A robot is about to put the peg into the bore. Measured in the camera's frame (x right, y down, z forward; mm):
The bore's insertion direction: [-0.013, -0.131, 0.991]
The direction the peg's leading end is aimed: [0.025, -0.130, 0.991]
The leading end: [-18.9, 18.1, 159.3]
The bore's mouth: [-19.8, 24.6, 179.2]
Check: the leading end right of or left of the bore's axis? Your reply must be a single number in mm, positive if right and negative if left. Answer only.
0.6
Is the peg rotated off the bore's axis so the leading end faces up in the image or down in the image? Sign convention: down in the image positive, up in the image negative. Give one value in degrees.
0
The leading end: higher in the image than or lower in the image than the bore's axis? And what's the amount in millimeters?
9.0 mm higher
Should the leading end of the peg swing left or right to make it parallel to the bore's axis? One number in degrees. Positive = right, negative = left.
-2
